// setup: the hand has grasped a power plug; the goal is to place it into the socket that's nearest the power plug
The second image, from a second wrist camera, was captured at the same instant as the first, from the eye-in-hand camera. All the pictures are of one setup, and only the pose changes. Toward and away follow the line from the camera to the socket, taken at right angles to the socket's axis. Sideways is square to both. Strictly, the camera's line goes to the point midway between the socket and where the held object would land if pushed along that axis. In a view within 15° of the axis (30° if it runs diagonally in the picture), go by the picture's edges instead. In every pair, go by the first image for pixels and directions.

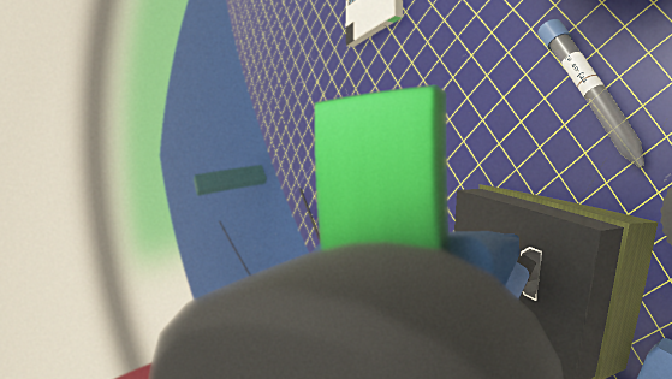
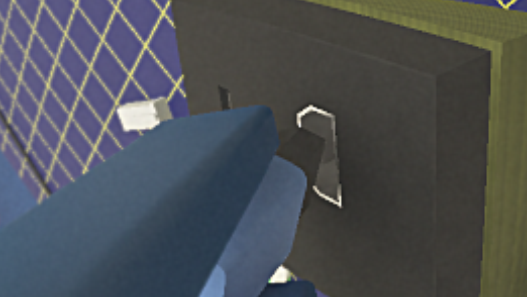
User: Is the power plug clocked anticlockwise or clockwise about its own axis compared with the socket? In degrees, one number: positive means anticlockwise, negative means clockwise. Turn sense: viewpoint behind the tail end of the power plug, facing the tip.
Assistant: -21
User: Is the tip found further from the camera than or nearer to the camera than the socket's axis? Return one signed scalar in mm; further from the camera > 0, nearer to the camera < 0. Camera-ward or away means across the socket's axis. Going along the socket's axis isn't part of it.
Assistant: 2.2
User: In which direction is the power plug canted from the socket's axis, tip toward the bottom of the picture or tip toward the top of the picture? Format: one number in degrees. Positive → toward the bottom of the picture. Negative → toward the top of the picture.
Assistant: -14
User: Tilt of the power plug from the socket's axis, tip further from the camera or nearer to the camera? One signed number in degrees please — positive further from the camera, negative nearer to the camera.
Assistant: 16
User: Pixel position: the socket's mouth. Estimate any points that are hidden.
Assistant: (529, 272)
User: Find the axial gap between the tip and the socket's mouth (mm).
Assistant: 4.4 mm

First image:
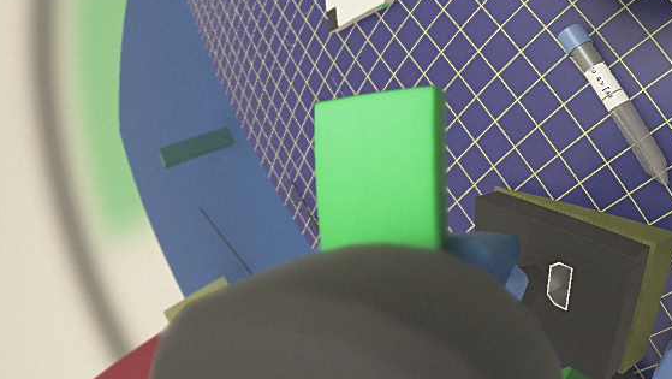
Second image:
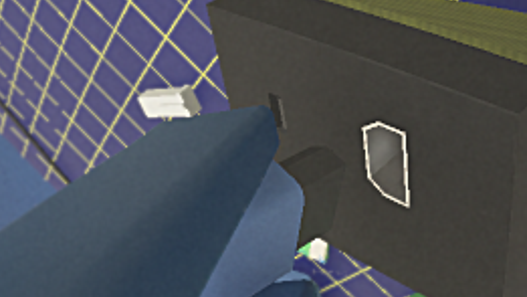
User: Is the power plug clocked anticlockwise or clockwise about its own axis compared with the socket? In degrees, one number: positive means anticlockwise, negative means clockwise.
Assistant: -14
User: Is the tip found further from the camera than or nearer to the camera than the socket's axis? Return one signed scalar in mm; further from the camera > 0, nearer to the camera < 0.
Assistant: -2.7
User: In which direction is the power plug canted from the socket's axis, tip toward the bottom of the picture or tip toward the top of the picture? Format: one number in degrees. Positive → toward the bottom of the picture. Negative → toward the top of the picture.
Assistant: 10
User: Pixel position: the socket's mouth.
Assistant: (559, 284)
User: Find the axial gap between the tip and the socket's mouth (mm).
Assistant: 18.1 mm
